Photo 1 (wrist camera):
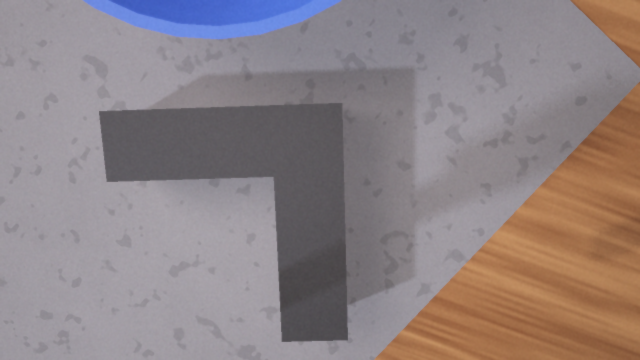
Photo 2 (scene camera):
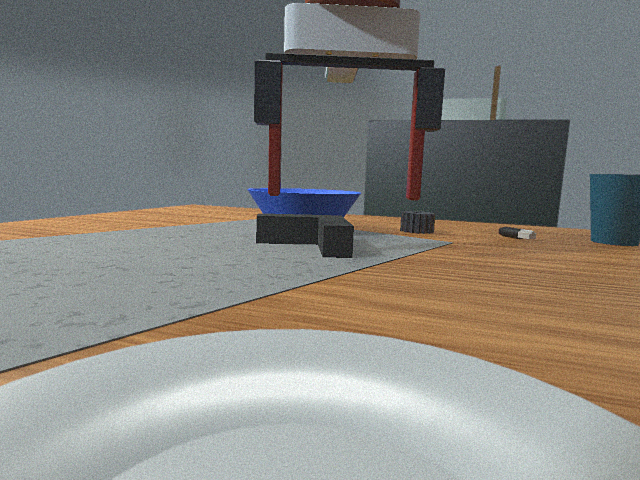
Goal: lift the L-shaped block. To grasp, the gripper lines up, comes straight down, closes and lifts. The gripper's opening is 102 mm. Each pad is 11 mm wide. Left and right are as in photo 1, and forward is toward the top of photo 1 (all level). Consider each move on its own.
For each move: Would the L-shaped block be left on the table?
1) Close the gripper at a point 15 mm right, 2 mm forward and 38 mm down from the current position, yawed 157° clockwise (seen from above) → Yes.
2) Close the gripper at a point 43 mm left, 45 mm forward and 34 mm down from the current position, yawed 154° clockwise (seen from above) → Yes.
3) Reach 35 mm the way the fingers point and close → No.
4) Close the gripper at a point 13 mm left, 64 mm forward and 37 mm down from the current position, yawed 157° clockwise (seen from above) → No.
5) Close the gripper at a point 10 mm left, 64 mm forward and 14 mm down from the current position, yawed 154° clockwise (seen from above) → Yes.
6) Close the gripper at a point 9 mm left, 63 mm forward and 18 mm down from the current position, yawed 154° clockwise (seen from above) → Yes.
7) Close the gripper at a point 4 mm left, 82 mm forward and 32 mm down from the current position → Yes.
